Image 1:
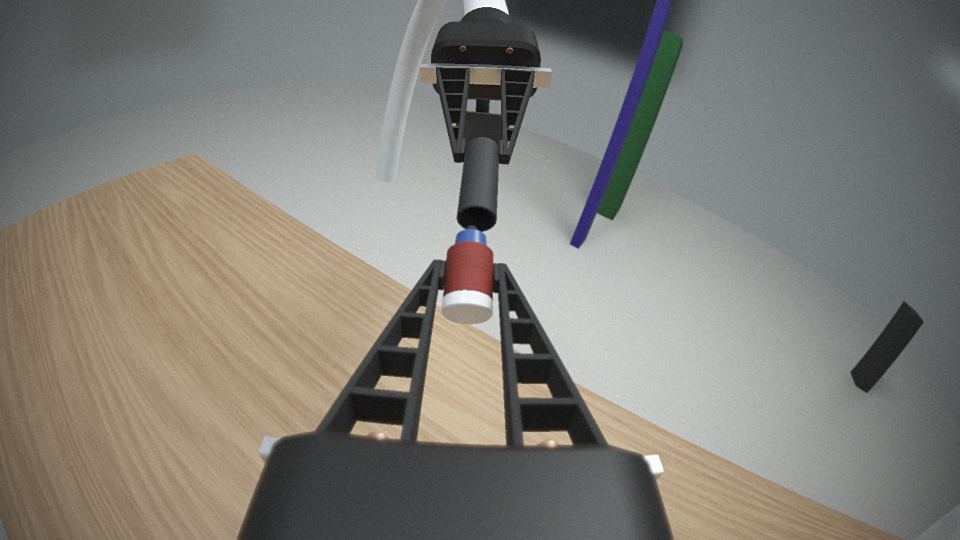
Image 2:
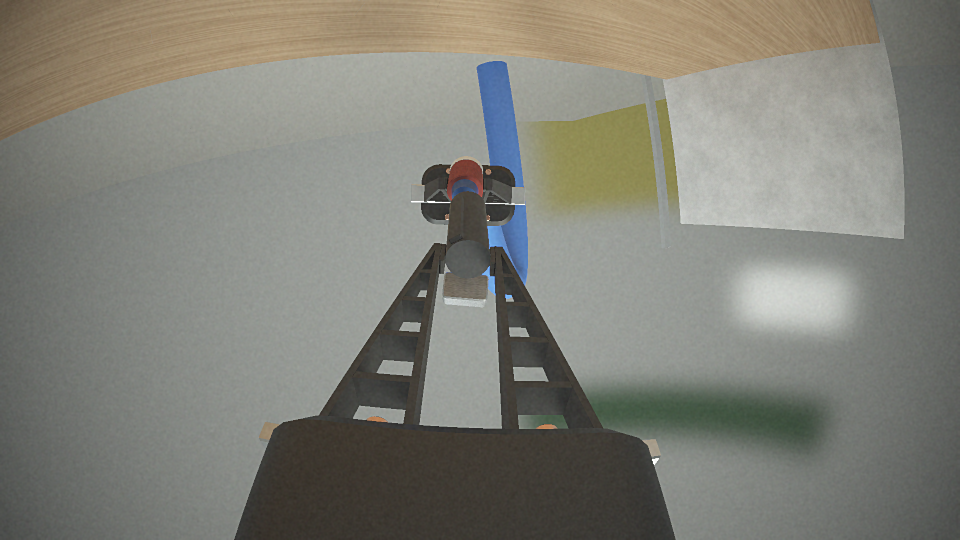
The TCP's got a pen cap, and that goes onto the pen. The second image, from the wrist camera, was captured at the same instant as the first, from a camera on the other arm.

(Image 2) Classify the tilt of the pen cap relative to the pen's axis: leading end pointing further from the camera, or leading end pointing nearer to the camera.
Further

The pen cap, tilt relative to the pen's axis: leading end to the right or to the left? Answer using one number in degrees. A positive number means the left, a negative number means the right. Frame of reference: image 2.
1

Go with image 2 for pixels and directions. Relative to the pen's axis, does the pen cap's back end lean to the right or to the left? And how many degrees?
1° right

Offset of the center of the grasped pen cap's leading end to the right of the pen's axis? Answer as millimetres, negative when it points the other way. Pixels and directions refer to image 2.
2

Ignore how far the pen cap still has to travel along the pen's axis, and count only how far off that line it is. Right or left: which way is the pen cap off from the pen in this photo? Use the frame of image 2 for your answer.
It's off to the right.
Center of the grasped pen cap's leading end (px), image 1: (476, 219)
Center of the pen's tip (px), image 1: (471, 228)
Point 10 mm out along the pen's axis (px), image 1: (472, 211)
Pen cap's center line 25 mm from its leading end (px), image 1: (479, 183)
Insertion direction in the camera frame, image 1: [-0.03, 0.86, -0.50]
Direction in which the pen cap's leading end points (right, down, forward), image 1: [-0.06, 0.83, -0.56]
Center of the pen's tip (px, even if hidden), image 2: (464, 202)
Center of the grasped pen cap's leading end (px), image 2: (467, 207)
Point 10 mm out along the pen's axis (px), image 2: (463, 211)
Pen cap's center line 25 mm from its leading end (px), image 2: (467, 229)
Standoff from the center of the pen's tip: 5 mm
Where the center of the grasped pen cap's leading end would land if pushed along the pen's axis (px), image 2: (467, 202)
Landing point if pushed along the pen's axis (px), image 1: (476, 228)
